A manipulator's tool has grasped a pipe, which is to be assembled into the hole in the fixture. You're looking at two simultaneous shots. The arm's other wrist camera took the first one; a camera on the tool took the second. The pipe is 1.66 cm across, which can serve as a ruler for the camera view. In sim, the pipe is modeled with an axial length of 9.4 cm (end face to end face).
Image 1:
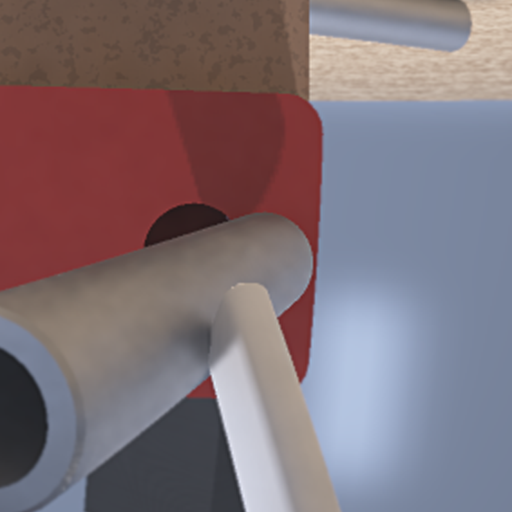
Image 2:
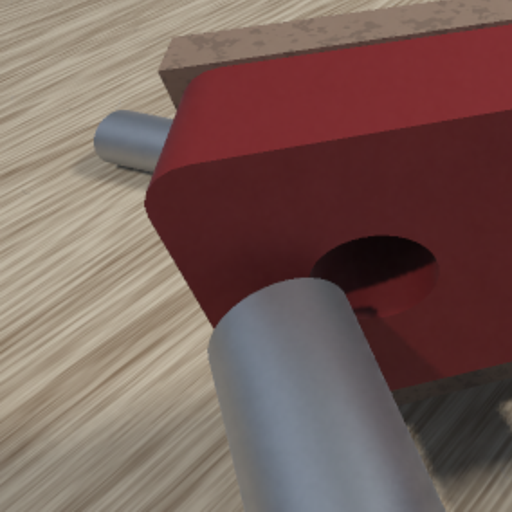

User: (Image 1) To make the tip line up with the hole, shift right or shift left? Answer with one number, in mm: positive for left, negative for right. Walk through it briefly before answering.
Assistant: Tip at (263, 262), hole at (193, 253)
Gap along the axis ≈ 5.3 mm
Pushed straight in, it lands at (259, 258)
Its miss has a component of 66.4 px right
Scale that way ≈ 5.86 px/mm
Offset = 66.4 / 5.86 = 11.3 mm
Answer: +11.3

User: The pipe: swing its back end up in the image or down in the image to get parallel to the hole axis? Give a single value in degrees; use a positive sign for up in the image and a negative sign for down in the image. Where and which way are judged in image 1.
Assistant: 0

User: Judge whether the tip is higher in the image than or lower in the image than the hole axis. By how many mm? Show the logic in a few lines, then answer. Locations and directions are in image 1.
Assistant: Tip at (263, 262), hole at (193, 253)
Gap along the axis ≈ 5.3 mm
Pushed straight in, it lands at (259, 258)
Its miss has a component of 5.6 px down in the image
Scale that way ≈ 5.9 px/mm
Offset = 5.6 / 5.9 = 0.9 mm
Answer: lower, 0.9 mm

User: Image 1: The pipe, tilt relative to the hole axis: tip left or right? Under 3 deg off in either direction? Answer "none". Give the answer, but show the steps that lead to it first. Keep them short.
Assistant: Tip at (263, 262)
50 mm back along its center line: (169, 315)
If it were straight, that would be at (320, 319)
The difference has a component of 148.6 px left
At about 8.78 px/mm, that's 148.6 / 8.78 = 16.9 mm
Its back end leans asin(16.9 / 50) = 20° that way, so its tip points right
Answer: right
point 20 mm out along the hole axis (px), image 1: (200, 269)
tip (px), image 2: (282, 330)
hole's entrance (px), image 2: (375, 279)
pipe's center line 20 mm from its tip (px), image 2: (331, 469)
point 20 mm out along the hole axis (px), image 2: (377, 423)
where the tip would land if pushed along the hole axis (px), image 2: (286, 295)
